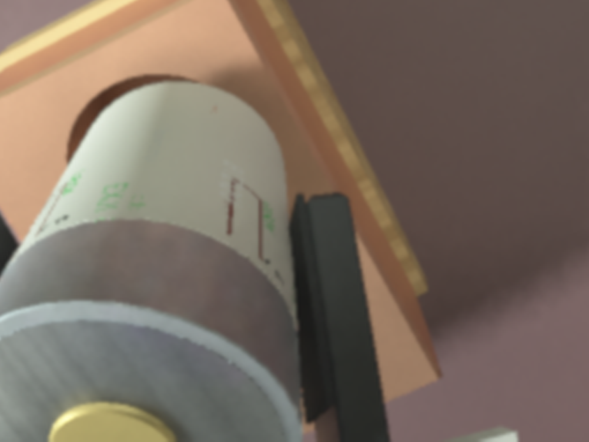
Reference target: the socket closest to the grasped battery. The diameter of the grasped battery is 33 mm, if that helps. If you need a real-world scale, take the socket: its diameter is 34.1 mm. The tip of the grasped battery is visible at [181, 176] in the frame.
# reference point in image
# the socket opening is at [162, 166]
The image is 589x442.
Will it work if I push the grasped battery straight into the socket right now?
Not yet. Shift the grasped battery 0.004 m left and 0.003 m farther from the camera. Then slide it straight in.
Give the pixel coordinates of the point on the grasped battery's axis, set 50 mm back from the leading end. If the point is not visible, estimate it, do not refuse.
[134, 373]
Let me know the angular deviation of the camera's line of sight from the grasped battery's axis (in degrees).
25.4°
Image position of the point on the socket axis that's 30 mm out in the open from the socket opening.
[135, 251]
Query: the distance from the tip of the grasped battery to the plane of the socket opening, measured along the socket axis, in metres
0.009 m
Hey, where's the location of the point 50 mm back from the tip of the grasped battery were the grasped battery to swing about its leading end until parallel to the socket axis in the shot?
[133, 373]
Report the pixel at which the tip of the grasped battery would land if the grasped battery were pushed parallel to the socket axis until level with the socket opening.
[186, 155]
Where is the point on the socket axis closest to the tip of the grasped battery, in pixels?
[155, 188]
